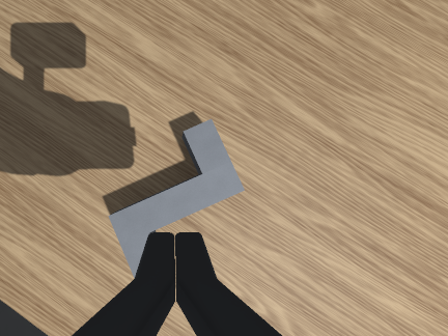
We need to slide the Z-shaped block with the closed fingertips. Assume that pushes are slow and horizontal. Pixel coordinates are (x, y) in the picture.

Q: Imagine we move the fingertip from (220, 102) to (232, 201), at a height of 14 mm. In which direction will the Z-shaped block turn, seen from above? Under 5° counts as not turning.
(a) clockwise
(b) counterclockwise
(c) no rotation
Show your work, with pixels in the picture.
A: In the picture, it goes mostly down.
The center of mass is at (176, 201).
The push's line passes right of the center of mass.
Pushing down, right of the center of mass, turns it clockwise.
Answer: a
